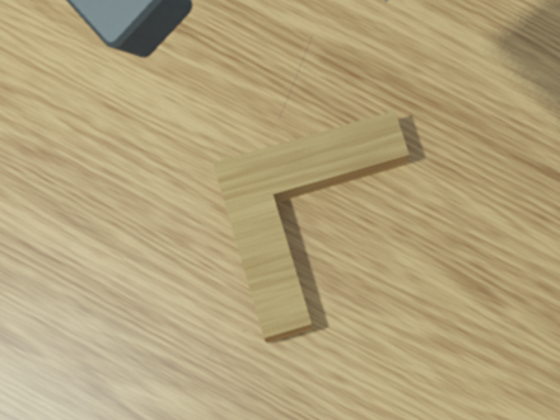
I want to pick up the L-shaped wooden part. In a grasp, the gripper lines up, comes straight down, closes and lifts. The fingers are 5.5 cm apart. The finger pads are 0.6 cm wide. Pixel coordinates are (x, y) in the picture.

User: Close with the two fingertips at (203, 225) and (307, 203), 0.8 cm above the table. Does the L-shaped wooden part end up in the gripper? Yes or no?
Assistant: Yes
